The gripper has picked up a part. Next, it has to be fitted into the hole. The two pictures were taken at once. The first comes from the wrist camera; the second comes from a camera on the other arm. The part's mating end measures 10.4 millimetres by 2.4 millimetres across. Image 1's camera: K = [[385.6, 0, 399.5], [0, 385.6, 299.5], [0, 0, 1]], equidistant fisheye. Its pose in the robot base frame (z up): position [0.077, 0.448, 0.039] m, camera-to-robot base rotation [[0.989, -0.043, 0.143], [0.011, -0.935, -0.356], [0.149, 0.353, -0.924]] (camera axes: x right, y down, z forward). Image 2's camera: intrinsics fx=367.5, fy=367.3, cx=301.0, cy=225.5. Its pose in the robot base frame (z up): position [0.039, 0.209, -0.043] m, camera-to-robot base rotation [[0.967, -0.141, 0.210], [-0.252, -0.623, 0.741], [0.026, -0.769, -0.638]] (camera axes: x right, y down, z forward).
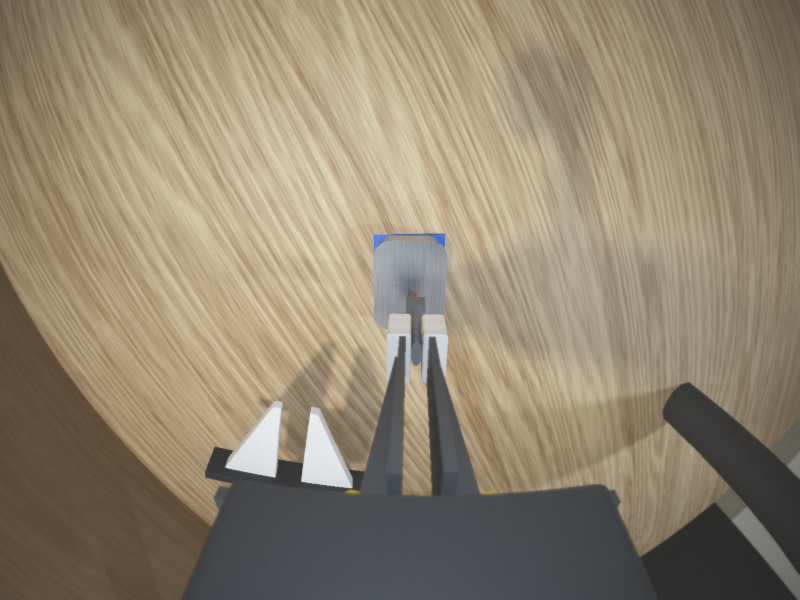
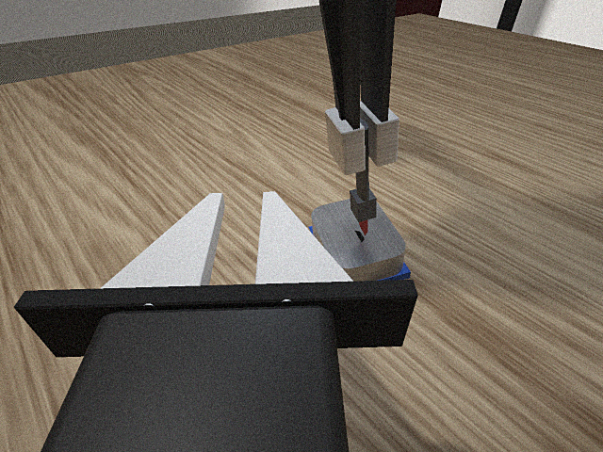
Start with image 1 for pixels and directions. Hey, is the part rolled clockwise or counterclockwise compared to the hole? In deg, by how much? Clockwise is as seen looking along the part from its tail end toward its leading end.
0°
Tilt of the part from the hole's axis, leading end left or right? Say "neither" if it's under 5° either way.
neither
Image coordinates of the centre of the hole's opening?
(410, 297)
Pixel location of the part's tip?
(414, 297)
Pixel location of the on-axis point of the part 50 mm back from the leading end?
(415, 333)
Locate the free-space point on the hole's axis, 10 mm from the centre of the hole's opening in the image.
(411, 302)
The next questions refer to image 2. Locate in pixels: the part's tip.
(363, 231)
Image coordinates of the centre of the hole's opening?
(360, 235)
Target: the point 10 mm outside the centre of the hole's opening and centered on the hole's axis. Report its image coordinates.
(360, 223)
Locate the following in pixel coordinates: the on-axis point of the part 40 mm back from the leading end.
(362, 177)
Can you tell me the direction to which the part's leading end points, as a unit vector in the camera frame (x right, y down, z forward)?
[0.14, 0.72, 0.68]
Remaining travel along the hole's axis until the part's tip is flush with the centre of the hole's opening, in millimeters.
2.3 mm
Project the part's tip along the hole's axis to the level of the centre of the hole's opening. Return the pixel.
(363, 234)
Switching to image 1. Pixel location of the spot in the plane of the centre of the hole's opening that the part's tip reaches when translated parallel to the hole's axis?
(414, 296)
